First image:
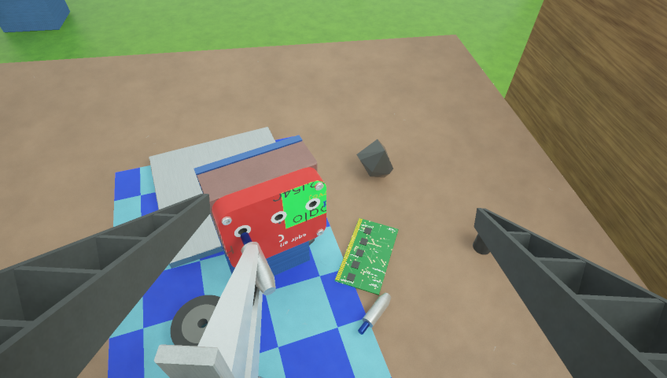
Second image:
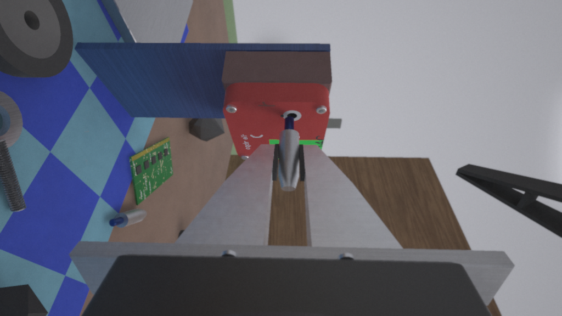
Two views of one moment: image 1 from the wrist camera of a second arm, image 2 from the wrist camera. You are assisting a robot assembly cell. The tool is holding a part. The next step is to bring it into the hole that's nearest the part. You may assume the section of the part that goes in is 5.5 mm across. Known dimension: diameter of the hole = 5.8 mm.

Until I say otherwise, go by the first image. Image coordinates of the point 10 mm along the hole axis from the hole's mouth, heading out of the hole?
(248, 243)
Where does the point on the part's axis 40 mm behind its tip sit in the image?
(267, 287)
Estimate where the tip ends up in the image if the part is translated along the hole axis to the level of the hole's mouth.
(243, 232)
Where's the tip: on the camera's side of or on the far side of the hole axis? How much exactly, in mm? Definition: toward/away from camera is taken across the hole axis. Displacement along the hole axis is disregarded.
far side, 2 mm
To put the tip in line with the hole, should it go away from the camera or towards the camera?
towards
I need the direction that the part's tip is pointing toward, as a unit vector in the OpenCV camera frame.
[-0.48, -0.67, 0.57]
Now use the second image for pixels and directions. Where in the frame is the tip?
(289, 118)
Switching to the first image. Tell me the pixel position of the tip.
(244, 234)
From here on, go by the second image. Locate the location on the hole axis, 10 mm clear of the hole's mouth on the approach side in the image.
(291, 130)
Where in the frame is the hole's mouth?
(292, 115)
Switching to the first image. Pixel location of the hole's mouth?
(242, 231)
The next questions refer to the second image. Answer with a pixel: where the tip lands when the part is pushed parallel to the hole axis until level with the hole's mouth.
(289, 115)
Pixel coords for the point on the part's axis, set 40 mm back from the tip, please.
(288, 183)
